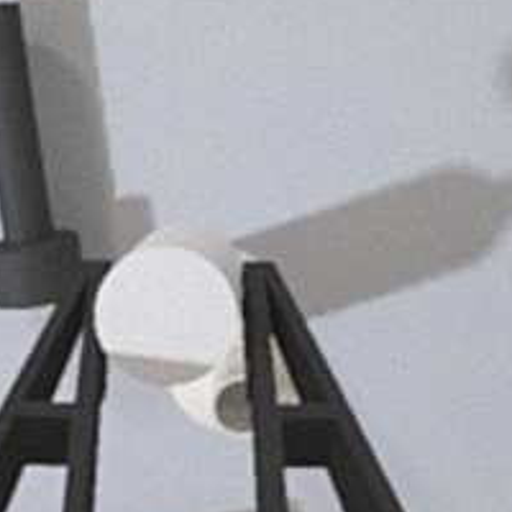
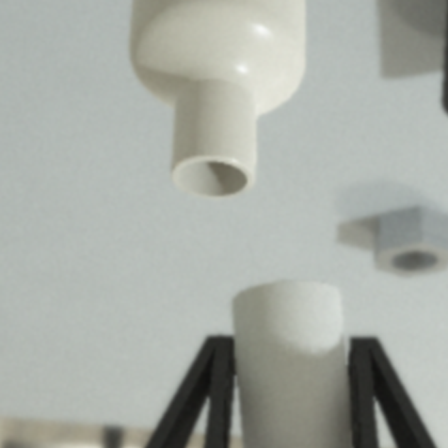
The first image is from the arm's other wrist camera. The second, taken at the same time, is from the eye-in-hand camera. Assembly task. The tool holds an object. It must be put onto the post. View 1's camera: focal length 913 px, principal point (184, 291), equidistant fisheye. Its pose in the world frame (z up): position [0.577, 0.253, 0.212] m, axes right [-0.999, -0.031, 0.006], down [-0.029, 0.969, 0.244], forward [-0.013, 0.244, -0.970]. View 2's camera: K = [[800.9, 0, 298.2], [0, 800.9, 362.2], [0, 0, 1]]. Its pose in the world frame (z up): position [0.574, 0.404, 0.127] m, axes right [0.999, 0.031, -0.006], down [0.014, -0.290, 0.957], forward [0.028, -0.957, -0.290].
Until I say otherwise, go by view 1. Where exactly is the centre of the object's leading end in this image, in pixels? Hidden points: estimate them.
(185, 280)
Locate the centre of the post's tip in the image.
(242, 406)
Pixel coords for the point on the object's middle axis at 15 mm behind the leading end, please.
(175, 299)
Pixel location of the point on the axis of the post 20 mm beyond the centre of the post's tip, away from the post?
(251, 456)
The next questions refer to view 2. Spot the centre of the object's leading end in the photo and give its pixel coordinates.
(285, 296)
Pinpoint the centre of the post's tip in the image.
(212, 179)
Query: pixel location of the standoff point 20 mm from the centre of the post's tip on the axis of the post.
(206, 319)
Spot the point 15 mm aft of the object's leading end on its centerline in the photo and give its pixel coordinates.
(293, 388)
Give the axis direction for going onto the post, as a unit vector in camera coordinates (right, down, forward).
[0.01, -0.96, 0.29]
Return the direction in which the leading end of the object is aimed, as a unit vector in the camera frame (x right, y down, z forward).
[-0.09, -0.97, 0.23]
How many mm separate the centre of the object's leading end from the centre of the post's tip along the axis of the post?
8 mm
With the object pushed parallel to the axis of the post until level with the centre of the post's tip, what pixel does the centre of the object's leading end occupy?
(285, 252)
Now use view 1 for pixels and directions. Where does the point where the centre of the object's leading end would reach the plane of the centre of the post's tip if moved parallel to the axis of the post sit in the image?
(185, 269)
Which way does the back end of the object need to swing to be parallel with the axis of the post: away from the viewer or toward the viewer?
Away
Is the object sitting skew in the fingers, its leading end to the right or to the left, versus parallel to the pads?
Right
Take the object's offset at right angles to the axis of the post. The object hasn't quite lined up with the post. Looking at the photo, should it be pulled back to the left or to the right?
It should be pulled back to the right.
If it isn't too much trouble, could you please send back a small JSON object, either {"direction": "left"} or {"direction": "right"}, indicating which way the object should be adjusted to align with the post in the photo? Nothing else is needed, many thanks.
{"direction": "right"}
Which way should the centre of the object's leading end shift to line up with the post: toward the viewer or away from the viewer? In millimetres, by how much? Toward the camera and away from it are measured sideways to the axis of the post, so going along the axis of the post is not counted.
24 mm away
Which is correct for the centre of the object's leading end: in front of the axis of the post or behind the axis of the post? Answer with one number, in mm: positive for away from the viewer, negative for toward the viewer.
-24
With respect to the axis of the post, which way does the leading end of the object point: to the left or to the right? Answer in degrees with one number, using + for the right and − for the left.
5.0
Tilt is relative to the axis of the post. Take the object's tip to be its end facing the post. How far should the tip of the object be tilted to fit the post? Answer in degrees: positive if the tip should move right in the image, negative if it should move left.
-5.0°
